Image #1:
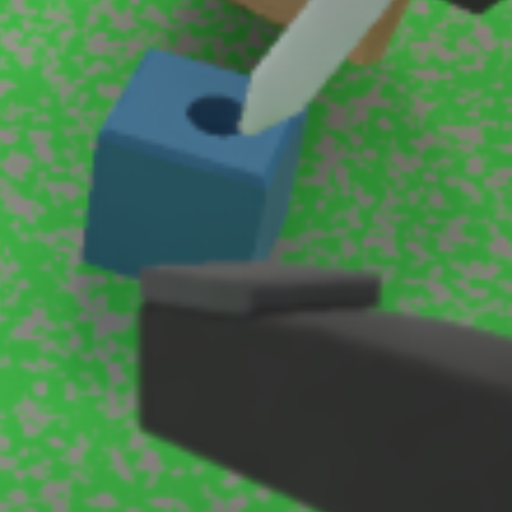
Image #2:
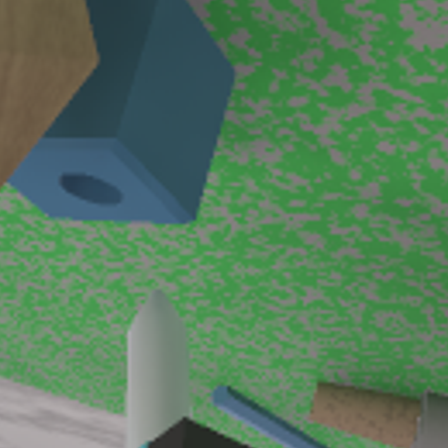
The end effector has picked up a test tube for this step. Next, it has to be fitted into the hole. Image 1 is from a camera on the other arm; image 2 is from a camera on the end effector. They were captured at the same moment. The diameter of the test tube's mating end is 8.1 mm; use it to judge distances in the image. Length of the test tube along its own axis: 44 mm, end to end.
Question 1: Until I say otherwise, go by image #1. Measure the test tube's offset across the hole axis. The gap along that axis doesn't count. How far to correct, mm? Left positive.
3.9 mm

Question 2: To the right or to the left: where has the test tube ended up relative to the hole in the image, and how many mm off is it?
To the right, 3.9 mm

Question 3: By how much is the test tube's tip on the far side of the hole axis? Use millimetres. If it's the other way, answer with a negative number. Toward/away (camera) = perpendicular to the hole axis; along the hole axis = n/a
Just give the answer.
-13.8

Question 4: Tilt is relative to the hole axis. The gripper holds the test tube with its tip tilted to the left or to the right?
The tip is tilted to the left.

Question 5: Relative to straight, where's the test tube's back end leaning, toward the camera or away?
It's leaning away from the camera.

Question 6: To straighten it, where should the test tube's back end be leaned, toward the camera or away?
It should be leaned toward the camera.
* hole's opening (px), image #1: (218, 115)
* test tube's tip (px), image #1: (245, 130)
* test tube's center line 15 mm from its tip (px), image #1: (312, 48)
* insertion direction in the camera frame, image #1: [-0.02, 0.76, 0.64]
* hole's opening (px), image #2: (90, 189)
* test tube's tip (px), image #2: (157, 294)
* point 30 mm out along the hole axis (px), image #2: (25, 401)
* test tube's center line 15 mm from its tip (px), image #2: (158, 379)
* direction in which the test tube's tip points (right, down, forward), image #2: [0.00, -0.77, 0.64]
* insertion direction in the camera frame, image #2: [0.26, -0.93, 0.25]
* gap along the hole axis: 9.3 mm
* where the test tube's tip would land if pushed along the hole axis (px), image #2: (174, 233)
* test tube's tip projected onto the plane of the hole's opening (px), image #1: (236, 183)
